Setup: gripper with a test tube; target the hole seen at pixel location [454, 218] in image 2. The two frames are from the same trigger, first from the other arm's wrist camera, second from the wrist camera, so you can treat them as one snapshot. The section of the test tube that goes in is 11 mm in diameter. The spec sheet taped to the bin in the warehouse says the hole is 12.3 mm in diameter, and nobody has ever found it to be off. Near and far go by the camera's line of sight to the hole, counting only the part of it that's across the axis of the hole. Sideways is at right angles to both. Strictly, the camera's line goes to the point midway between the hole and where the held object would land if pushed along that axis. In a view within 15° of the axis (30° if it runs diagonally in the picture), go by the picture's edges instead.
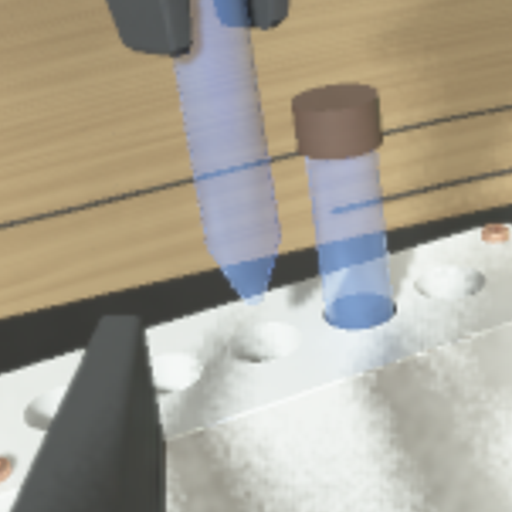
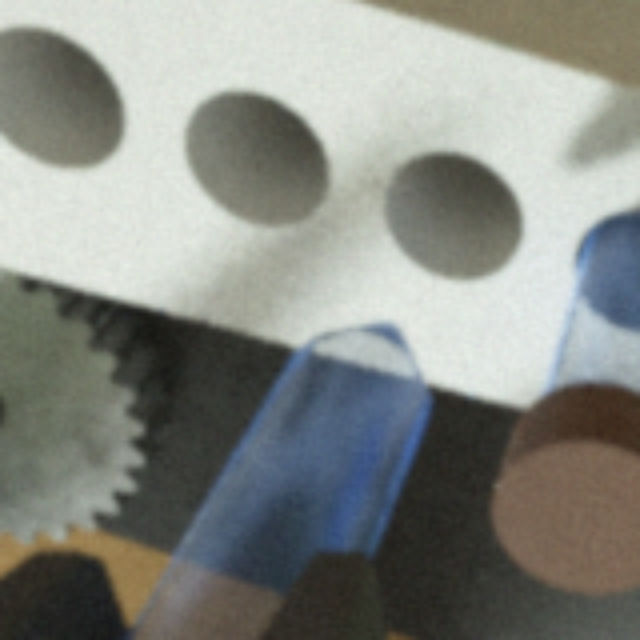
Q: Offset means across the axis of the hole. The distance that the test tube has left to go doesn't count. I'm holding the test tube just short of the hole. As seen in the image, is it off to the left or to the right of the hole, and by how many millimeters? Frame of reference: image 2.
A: To the left, 0.8 mm

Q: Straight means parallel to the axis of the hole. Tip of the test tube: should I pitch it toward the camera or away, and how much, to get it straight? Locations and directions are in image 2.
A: Toward, 3°

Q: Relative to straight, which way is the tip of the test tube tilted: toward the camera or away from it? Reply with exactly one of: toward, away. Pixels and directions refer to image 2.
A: away

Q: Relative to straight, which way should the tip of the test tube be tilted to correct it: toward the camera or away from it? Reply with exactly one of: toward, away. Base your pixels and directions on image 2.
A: toward

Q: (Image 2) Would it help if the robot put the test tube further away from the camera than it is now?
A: No

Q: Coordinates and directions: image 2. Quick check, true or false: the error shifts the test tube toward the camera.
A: False

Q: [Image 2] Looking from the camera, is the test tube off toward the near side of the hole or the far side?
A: Far side
